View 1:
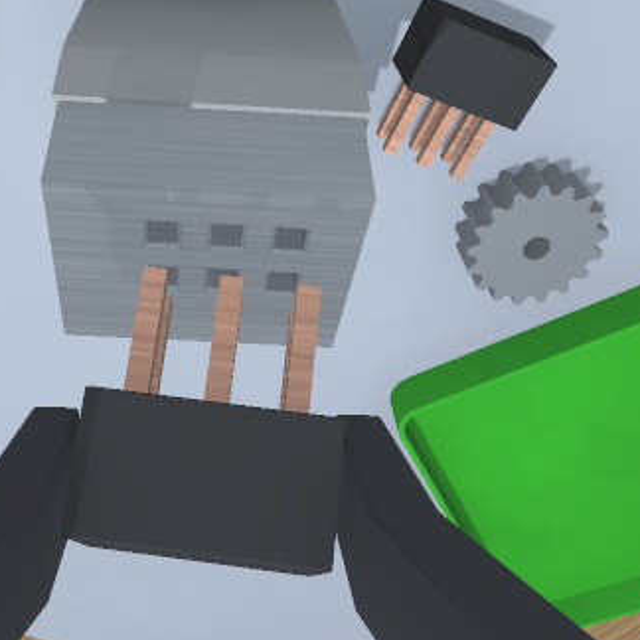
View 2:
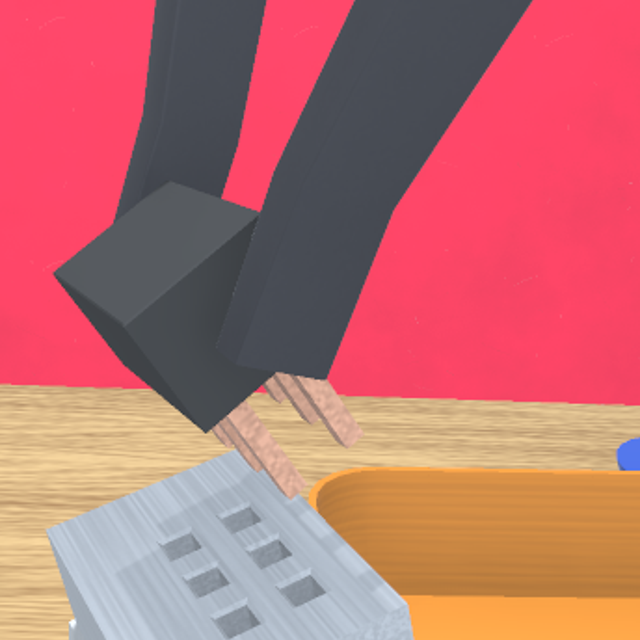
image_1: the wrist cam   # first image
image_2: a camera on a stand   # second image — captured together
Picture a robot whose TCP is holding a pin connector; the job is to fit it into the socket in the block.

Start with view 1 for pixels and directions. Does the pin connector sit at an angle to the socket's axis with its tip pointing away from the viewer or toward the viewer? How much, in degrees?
toward, 20°
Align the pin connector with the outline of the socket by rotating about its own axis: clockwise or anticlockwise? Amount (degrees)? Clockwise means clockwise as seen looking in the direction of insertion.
clockwise, 2°
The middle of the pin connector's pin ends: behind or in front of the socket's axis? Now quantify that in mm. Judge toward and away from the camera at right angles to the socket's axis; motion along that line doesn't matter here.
in front, 13.2 mm
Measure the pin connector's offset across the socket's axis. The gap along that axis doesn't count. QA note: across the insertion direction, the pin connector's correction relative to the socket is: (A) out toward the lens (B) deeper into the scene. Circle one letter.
B
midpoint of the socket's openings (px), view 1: [224, 260]
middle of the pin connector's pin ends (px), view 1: [231, 294]
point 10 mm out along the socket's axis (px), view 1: [223, 300]
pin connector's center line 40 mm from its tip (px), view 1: [198, 542]
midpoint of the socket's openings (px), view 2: [239, 564]
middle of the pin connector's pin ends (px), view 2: [288, 438]
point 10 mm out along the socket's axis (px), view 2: [227, 517]
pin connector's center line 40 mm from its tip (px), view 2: [155, 256]
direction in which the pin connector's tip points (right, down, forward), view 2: [0.53, 0.74, 0.41]
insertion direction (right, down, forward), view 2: [0.20, 0.89, 0.42]
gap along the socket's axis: 20.1 mm
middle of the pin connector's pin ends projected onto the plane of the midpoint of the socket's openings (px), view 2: [308, 534]
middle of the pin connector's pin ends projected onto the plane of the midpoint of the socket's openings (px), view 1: [232, 209]
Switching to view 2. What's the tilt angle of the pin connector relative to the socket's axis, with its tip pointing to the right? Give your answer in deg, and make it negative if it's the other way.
+21
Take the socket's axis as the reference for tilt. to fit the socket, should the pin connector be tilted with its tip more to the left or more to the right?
left
